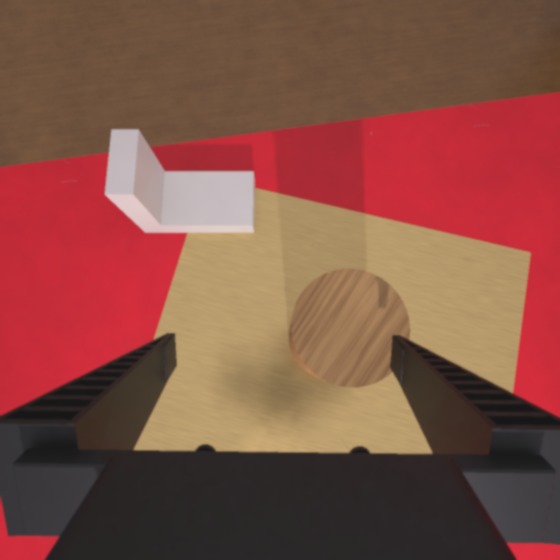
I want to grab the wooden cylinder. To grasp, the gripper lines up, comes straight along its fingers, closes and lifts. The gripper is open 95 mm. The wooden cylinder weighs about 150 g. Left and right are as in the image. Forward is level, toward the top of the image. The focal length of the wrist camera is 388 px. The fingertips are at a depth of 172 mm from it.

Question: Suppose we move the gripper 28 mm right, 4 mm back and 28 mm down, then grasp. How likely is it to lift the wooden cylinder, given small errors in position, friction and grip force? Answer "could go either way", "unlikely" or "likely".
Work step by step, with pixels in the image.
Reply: Open fingertips: (246, 359) and (432, 361)
Their height above the table: 82 mm
Way in: clear.
The fingers overlap it by 16 mm from their tips.
Width at the pads: 53 mm
Once gripped, the pads press on it about 20° from head-on.
Weight: about 150 g
Center of mass: (337, 333)
The pads can hold that.
Answer: likely

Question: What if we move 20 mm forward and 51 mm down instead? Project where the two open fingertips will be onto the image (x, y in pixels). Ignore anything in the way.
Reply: (201, 317) and (365, 319)

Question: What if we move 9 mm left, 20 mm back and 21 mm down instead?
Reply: (167, 393) and (363, 395)
